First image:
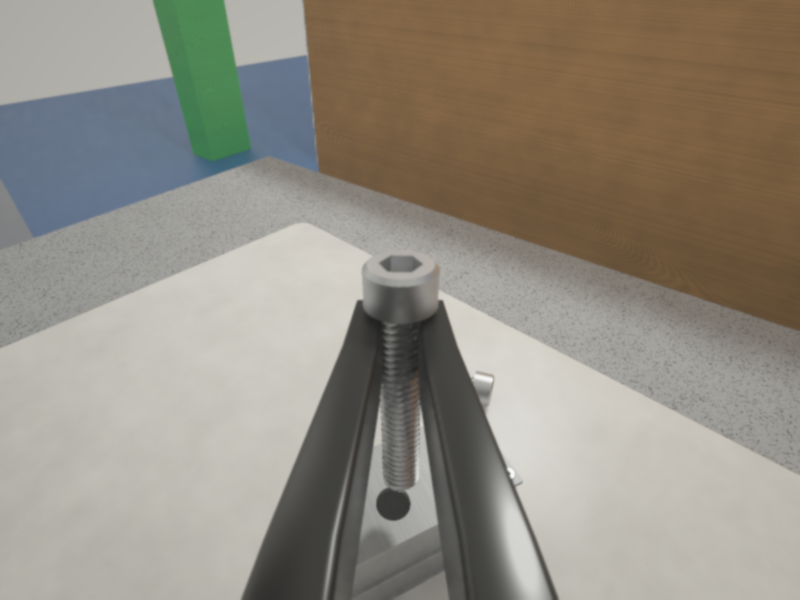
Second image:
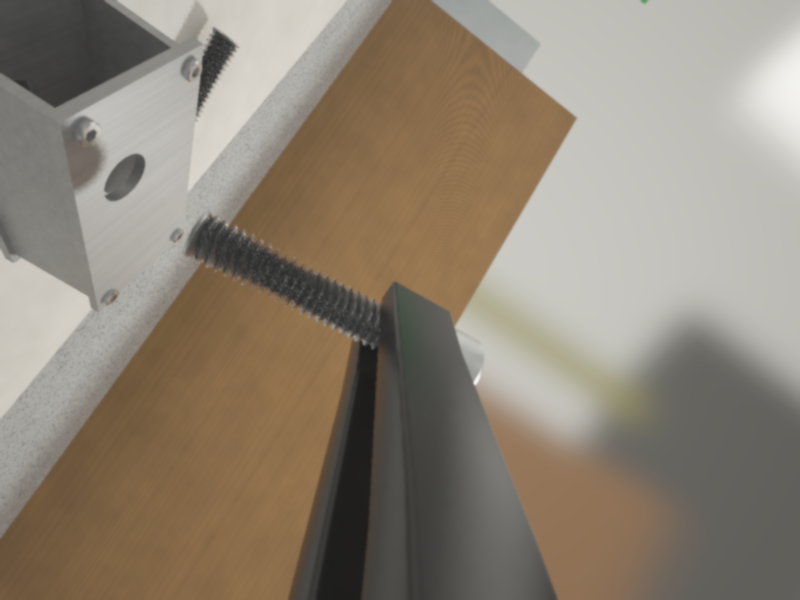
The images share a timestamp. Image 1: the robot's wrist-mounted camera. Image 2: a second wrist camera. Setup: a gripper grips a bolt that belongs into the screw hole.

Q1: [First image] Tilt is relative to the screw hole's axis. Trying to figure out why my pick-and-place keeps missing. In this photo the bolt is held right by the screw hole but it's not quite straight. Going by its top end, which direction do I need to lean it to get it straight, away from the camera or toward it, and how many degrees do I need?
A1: Toward the camera, 8°

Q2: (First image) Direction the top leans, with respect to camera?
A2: Away from the camera.

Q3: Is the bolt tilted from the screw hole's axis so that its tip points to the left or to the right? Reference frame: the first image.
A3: Right

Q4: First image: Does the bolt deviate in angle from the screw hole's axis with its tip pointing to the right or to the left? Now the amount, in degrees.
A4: Right, 2 degrees

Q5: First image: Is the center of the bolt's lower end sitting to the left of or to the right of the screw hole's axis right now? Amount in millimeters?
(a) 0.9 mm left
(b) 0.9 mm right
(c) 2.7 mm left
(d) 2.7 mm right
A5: d

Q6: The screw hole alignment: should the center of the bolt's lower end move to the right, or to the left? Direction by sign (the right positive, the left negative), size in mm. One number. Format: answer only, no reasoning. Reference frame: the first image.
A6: -2.7

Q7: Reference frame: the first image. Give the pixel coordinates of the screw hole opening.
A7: (393, 503)

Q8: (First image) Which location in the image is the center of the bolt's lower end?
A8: (400, 476)

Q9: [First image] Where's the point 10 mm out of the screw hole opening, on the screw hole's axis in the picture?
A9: (393, 492)

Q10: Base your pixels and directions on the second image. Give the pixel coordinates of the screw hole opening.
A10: (125, 177)

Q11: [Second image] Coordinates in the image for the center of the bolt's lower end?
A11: (195, 232)

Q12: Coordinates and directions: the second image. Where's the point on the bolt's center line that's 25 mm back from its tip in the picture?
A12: (271, 272)

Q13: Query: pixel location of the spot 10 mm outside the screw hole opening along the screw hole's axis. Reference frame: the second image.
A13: (156, 197)

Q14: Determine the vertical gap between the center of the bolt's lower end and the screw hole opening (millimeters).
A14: 24.2 mm

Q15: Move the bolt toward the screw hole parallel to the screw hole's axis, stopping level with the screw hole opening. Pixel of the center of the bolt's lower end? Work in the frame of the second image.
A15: (121, 185)

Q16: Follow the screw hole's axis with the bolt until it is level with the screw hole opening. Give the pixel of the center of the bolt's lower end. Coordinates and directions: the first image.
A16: (399, 504)

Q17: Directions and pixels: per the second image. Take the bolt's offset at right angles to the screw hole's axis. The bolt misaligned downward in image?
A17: Yes
